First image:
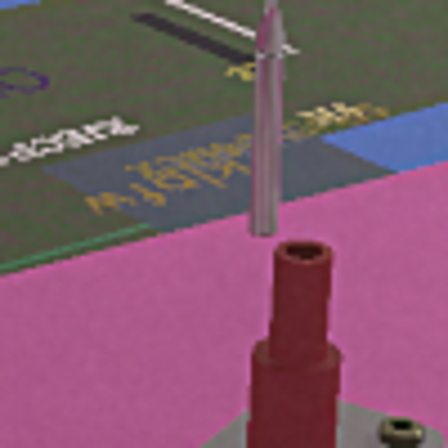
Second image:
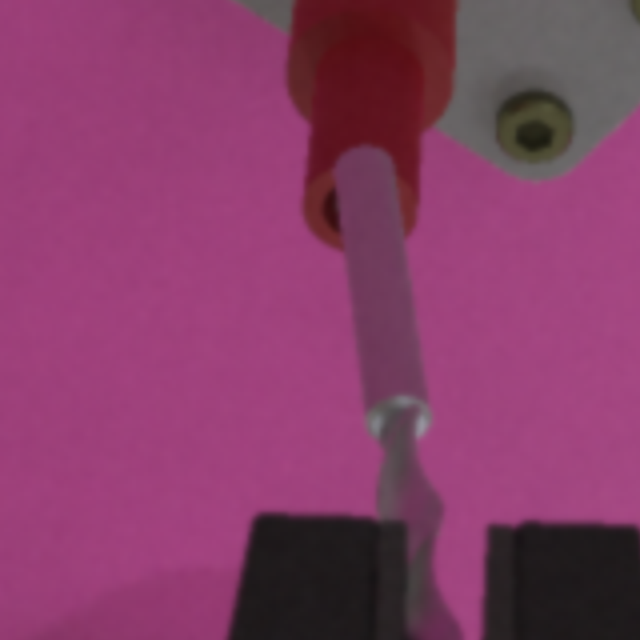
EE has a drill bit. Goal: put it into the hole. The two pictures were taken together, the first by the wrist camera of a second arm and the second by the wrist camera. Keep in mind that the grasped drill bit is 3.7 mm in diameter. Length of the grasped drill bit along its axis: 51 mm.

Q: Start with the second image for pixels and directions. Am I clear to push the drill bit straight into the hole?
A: Not yet. Tilt the drill bit's back end 8° left, pivoting on its leading end. Move the drill bit 5 mm to the far side. Then push it straight in.
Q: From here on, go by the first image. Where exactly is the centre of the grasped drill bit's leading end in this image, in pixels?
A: (263, 233)
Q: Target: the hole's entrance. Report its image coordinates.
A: (304, 251)
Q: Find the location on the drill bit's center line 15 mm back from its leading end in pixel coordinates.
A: (267, 115)
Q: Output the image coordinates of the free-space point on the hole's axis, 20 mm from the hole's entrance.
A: (314, 100)
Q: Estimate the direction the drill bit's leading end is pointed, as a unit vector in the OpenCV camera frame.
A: [-0.04, 1.00, 0.07]
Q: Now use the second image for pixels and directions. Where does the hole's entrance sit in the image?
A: (360, 210)
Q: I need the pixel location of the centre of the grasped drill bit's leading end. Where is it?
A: (363, 166)
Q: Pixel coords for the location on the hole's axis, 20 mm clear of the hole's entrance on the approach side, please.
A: (344, 429)
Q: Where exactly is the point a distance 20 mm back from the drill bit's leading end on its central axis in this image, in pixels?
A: (394, 387)
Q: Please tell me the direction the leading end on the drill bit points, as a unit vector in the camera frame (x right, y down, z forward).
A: [-0.10, -0.71, 0.70]
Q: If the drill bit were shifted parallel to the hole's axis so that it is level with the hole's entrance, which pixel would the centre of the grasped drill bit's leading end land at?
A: (365, 144)
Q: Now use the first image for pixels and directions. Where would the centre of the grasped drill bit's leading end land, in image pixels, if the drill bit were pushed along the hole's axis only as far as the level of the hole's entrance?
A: (262, 250)
